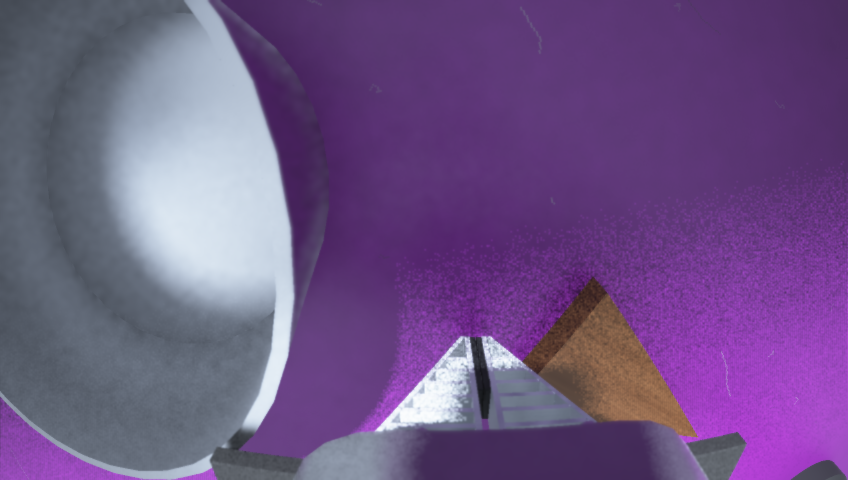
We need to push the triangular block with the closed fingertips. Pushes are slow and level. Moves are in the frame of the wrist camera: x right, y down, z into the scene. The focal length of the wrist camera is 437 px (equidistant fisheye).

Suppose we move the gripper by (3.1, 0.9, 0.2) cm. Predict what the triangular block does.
It slides along with almost no turn.
